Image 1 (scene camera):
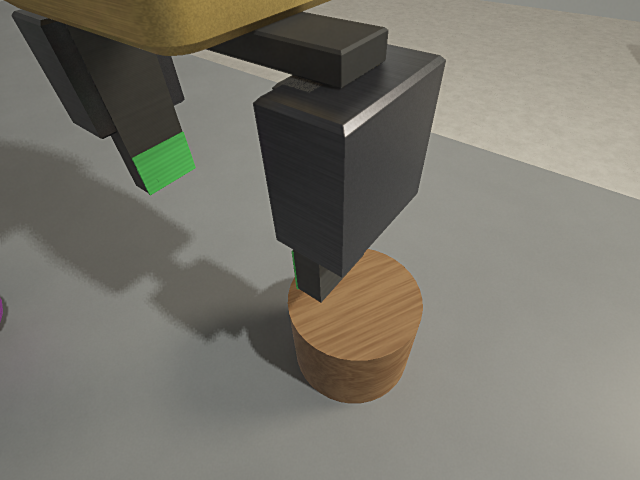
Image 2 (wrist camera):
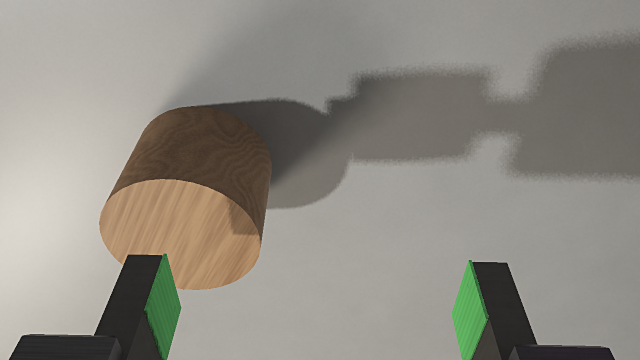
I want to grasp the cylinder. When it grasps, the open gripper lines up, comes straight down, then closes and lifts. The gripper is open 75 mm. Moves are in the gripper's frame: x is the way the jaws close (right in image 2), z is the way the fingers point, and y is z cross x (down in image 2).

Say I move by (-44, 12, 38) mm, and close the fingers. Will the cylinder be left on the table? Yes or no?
No

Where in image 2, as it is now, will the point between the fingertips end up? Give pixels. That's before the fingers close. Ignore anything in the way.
(189, 213)

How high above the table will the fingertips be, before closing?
28 mm

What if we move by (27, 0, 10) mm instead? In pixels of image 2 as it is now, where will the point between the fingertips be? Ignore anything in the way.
(412, 257)

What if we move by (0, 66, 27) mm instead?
(315, 334)

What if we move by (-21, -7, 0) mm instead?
(236, 265)

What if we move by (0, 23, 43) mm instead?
(318, 228)
